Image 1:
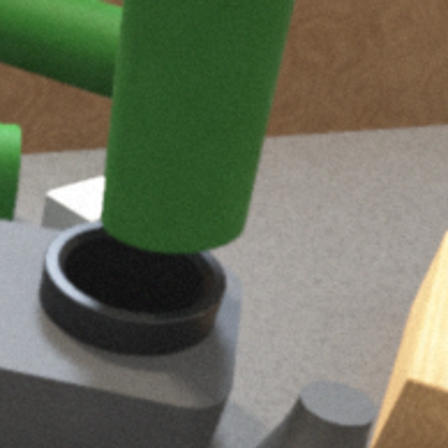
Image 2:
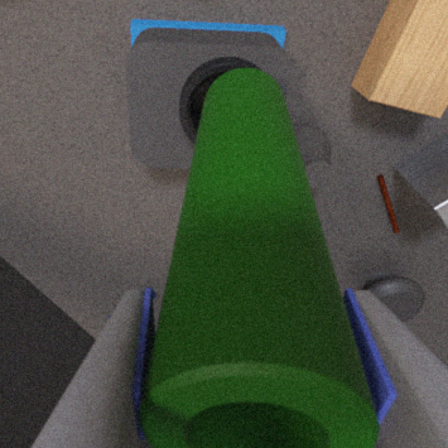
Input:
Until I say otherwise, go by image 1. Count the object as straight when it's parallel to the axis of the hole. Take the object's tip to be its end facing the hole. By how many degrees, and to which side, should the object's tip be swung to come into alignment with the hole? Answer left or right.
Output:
6 degrees, left
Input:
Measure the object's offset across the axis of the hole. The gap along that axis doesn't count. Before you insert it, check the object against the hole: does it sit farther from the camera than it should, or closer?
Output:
Farther
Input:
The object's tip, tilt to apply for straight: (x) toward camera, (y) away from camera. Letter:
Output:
y
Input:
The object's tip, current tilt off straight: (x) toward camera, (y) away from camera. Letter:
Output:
x
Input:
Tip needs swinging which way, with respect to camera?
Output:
Away from the camera.
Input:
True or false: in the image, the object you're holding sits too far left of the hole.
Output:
False
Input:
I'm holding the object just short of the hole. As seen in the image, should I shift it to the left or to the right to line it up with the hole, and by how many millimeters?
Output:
To the left, 5.8 mm
